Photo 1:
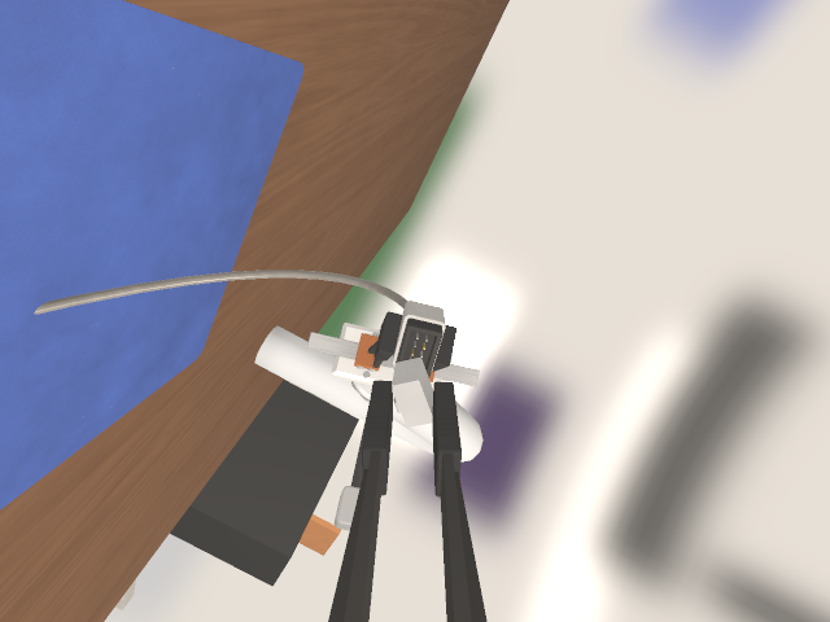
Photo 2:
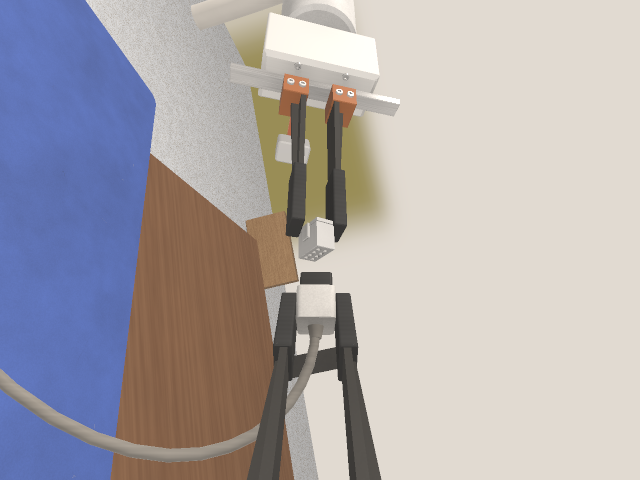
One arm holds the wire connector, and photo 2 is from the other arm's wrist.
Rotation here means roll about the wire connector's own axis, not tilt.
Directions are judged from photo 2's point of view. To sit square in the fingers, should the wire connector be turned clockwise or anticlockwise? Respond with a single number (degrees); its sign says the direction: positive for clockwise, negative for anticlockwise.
-18
